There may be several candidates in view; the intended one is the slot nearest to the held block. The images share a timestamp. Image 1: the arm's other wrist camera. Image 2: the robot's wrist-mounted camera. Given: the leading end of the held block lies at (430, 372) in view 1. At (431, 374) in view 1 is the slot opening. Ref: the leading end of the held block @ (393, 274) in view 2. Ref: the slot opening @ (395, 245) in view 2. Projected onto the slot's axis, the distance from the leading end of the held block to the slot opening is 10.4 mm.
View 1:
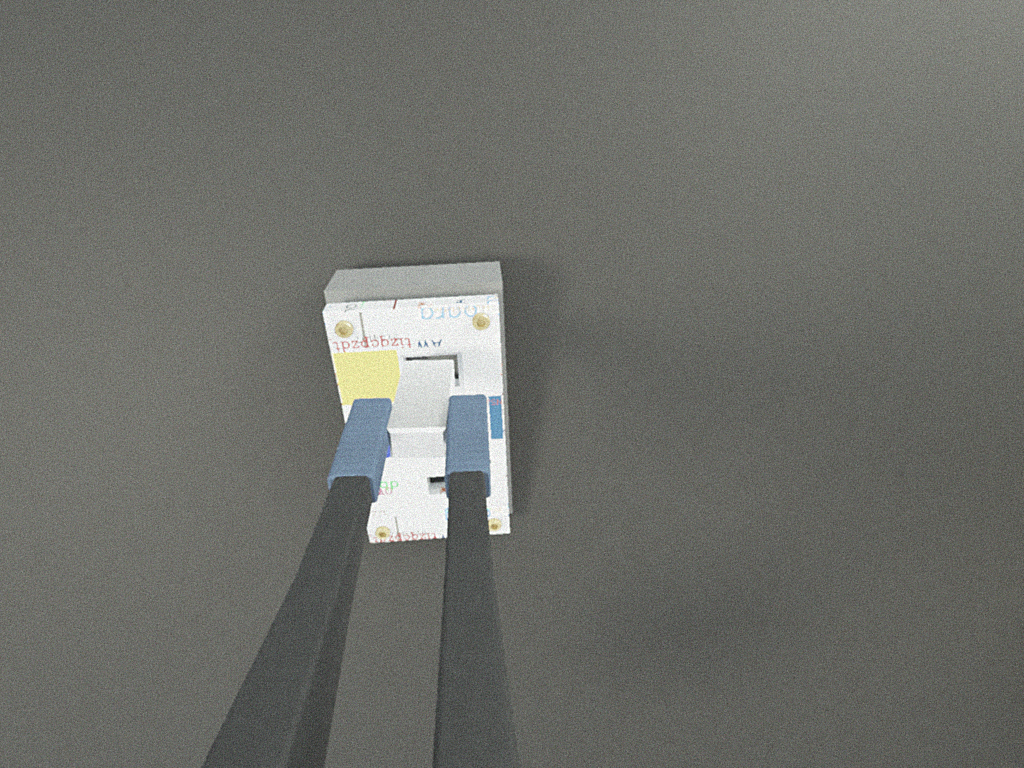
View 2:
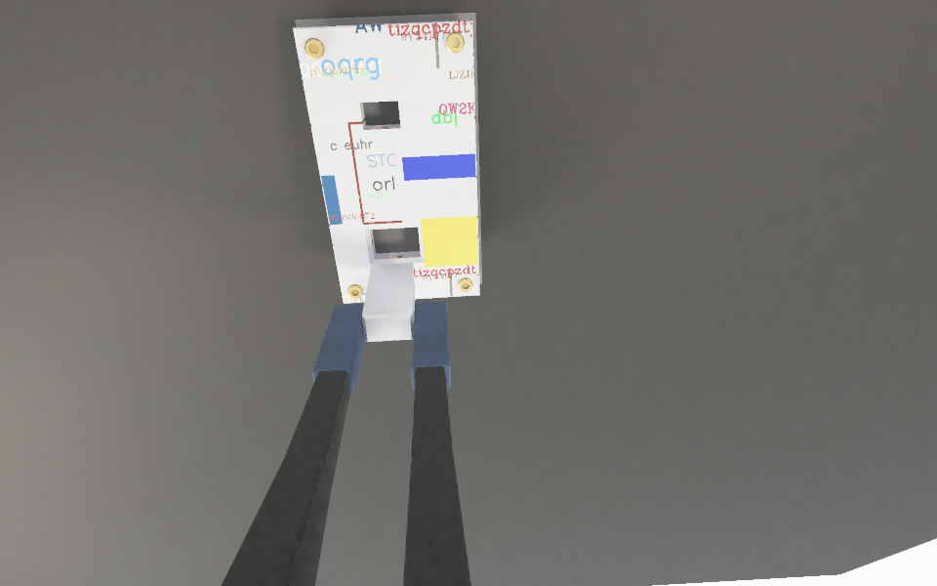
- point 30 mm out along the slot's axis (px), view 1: (425, 426)
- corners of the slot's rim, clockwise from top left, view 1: (402, 359), (456, 356), (459, 388), (407, 392)
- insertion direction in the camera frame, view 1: [-0.06, -0.49, 0.87]
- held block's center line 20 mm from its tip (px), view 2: (391, 302)
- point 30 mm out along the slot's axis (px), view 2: (389, 285)
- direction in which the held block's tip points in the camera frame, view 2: [-0.09, -0.47, 0.88]
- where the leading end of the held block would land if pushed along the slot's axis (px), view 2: (395, 261)
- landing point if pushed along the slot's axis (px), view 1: (432, 356)

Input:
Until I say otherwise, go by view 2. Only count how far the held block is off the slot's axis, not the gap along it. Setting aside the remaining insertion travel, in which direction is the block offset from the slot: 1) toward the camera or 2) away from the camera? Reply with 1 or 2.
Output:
2

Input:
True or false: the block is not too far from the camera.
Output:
False

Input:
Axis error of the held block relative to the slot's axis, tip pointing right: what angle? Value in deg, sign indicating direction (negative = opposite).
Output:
-1

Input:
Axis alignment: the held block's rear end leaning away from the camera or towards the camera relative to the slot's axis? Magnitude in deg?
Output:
2° towards

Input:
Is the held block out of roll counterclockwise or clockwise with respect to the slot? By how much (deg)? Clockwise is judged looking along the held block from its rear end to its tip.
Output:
2° clockwise

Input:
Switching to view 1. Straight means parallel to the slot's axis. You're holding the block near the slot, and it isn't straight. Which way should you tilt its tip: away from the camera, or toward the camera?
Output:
away

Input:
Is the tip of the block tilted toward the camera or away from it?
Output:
toward

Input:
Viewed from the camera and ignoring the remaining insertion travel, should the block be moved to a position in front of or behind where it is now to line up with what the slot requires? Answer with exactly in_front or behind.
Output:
behind
